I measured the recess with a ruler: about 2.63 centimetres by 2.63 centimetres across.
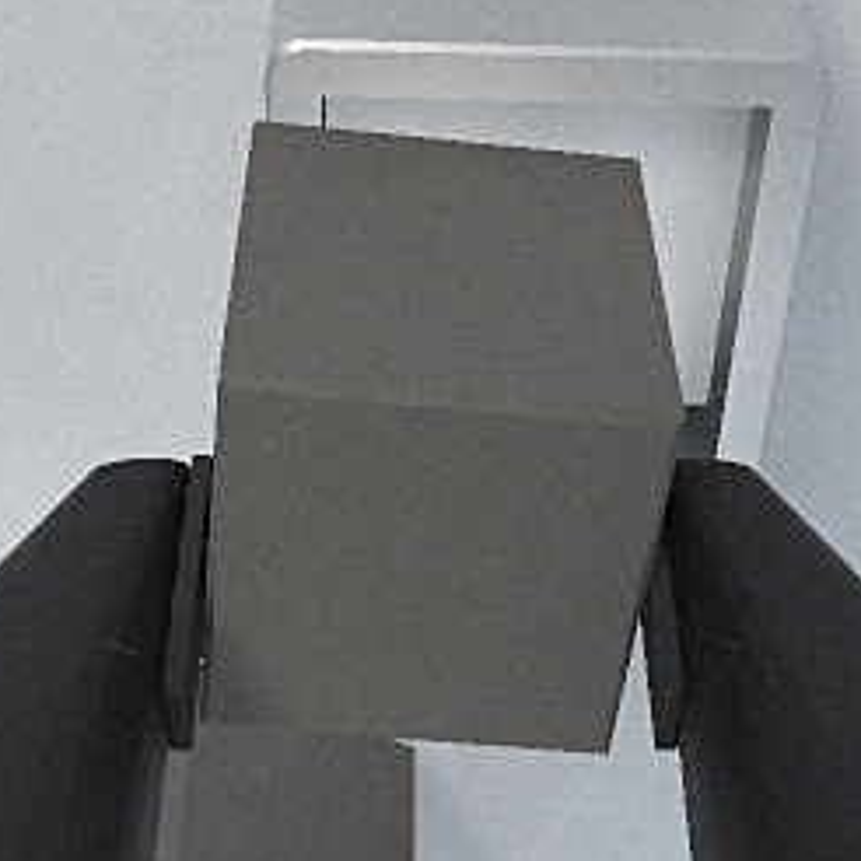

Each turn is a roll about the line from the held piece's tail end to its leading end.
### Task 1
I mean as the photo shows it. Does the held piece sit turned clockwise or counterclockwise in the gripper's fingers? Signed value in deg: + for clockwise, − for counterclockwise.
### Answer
6

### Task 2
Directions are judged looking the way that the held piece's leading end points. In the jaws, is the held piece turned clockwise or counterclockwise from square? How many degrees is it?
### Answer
Clockwise, 6 degrees
